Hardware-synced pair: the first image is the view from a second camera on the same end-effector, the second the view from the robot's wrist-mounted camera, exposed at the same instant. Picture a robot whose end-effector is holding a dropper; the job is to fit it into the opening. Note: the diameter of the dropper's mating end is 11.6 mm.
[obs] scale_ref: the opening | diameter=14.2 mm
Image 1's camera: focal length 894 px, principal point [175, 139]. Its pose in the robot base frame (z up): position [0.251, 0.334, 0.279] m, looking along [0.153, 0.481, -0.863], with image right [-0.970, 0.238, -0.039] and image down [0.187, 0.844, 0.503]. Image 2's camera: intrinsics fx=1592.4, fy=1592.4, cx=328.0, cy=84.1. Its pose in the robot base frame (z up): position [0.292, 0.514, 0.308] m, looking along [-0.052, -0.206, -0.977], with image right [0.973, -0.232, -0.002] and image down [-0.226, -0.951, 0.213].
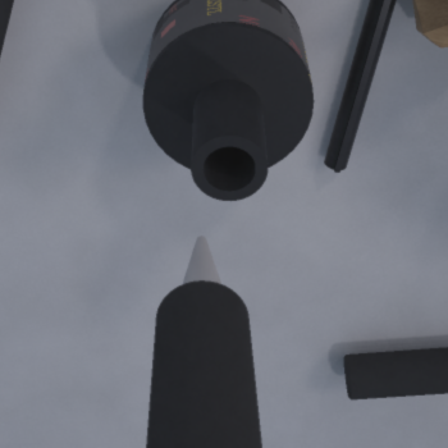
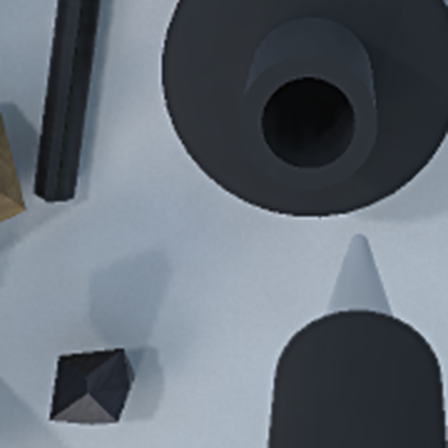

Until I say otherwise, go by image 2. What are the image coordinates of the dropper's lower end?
[359, 242]
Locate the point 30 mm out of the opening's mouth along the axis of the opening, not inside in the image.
[305, 176]
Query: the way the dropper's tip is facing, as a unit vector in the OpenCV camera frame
[0.02, -0.36, 0.93]
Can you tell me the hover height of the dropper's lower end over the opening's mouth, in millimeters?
40
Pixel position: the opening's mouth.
[308, 123]
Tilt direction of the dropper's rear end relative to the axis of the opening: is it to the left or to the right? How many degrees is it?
1 degree left
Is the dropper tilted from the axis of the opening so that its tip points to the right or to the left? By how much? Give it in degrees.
1 degree right
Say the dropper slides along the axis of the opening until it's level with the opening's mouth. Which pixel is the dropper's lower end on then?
[354, 160]
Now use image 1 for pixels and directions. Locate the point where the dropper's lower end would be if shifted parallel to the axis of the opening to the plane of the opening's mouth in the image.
[203, 150]
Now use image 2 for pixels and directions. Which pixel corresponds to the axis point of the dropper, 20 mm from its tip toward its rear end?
[358, 321]
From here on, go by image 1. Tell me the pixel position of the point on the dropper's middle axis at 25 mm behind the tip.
[202, 298]
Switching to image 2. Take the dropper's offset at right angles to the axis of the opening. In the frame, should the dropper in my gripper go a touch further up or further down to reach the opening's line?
up
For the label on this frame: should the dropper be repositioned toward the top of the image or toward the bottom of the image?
Top
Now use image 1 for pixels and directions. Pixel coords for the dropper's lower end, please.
[201, 240]
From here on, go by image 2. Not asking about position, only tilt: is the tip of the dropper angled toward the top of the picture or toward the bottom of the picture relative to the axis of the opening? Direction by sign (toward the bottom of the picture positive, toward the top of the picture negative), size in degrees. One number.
-9
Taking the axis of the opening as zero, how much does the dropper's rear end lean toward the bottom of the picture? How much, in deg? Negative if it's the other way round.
9
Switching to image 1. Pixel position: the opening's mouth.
[229, 169]
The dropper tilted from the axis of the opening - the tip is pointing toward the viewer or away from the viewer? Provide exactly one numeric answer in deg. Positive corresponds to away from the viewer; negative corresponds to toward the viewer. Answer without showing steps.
9
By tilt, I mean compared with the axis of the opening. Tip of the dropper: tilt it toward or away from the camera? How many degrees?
Toward, 9°
